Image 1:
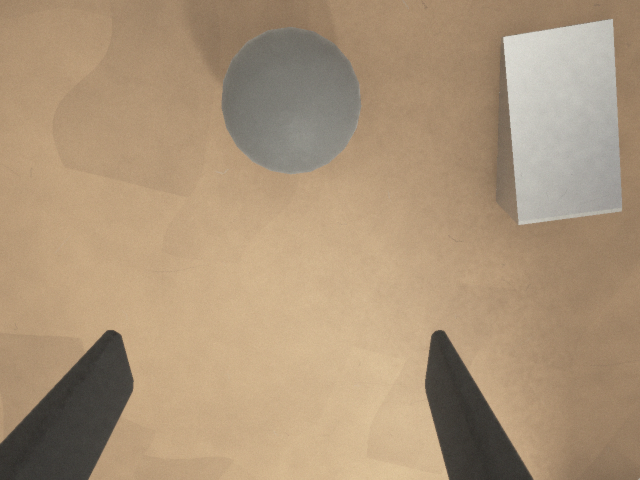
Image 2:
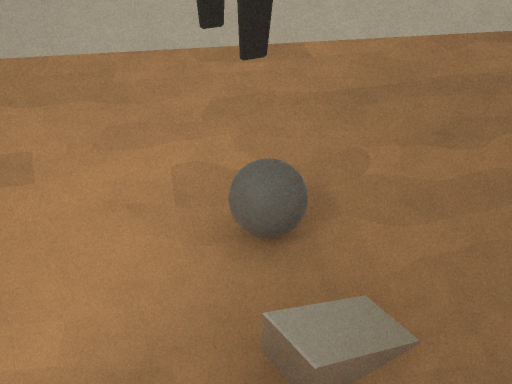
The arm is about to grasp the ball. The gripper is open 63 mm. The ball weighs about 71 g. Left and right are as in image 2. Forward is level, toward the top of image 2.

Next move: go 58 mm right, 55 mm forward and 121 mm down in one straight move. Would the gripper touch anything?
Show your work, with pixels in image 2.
Path of the gripper's tip: (231, 41) to (307, 166)
Height above the table: 159 mm to 37 mm
Nothing is in the way.
Answer: No
